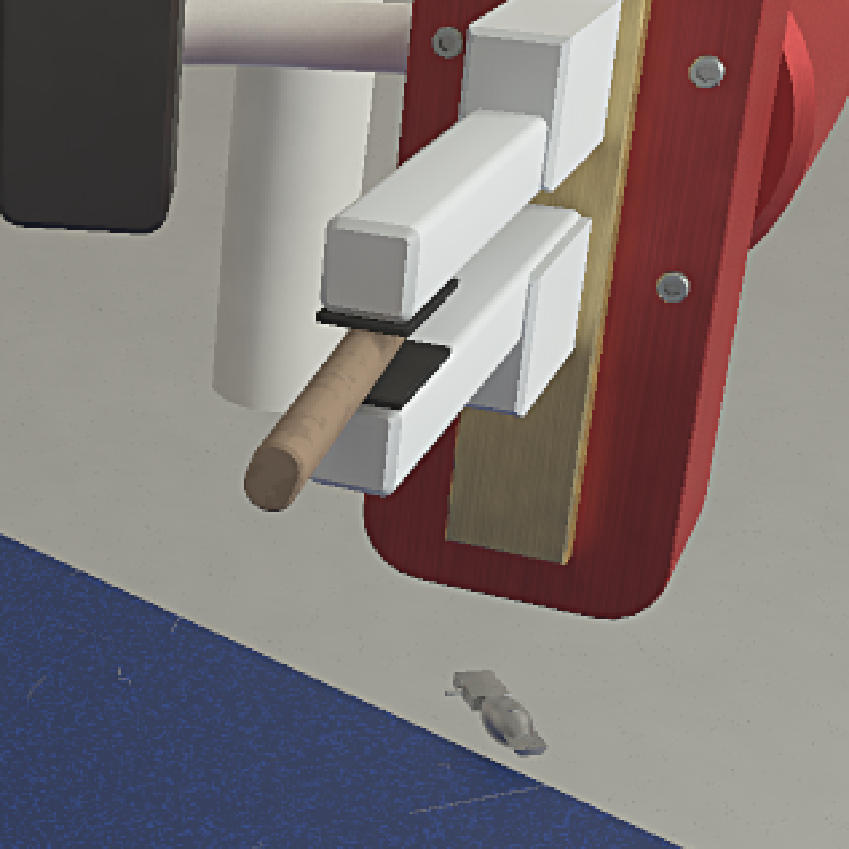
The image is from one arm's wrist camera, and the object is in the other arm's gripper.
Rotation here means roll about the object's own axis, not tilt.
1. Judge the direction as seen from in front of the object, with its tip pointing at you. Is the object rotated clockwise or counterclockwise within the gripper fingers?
Clockwise

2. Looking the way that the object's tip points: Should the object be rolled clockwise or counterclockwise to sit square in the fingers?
Clockwise

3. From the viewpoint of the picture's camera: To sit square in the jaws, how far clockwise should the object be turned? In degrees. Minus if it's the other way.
-15.6
